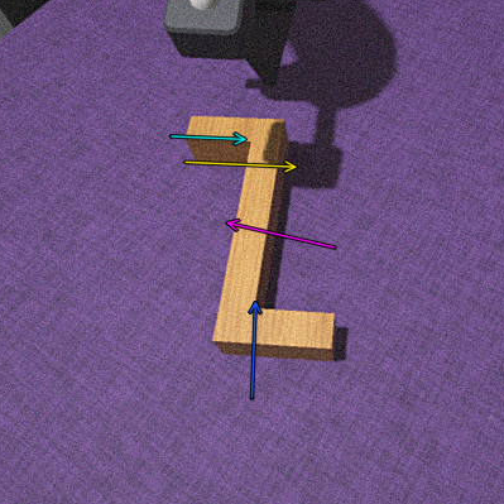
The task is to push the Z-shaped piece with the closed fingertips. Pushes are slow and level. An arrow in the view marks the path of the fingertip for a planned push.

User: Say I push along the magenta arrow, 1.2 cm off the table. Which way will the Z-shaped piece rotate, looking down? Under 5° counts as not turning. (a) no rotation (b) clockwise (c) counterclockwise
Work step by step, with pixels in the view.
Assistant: The push goes from [335, 247] to [227, 222].
In the view, it goes mostly left.
The center of mass is at [256, 228].
The push's line passes through the center of mass.
Pushing left, through the center of mass, slides it with almost no turn.
Answer: a
